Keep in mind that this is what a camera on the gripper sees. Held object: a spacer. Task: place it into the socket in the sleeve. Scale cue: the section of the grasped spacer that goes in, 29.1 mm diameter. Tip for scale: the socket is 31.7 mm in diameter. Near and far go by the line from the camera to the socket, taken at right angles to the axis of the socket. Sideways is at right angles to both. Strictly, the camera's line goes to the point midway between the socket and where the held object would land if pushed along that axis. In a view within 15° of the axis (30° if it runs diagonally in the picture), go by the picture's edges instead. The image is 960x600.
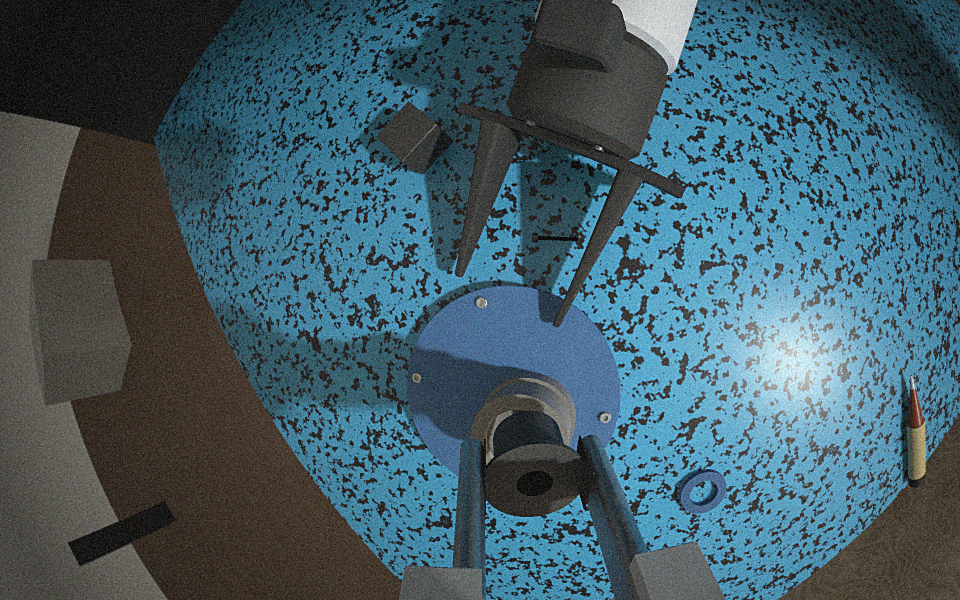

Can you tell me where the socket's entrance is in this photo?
[518, 441]
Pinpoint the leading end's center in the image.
[526, 438]
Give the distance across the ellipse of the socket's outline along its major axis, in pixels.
65
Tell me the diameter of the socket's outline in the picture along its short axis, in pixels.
58
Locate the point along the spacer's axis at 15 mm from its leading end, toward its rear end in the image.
[530, 460]
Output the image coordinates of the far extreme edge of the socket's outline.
[505, 466]
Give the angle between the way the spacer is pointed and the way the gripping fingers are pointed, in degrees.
0
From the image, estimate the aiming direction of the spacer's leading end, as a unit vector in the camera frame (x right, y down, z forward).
[0.00, -0.29, 0.96]
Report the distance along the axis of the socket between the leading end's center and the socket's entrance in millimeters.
15.9 mm
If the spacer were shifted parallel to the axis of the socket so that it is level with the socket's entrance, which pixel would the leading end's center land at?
[532, 425]
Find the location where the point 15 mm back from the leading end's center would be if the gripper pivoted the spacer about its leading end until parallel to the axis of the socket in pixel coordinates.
[520, 452]
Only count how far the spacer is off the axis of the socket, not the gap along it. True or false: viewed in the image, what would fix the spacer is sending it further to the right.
False
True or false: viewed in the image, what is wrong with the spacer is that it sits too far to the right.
True
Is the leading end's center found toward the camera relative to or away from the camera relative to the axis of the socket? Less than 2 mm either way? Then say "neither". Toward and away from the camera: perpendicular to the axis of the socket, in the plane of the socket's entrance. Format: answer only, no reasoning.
toward
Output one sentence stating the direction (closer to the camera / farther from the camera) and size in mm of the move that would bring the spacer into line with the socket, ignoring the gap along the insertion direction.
Move it 10.8 mm farther from the camera.
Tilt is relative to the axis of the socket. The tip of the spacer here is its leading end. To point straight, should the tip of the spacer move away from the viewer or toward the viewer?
away
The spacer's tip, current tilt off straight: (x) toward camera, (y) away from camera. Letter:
x
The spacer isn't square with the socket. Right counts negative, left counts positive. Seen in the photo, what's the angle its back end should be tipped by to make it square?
20°
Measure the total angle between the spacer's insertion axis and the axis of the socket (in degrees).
22
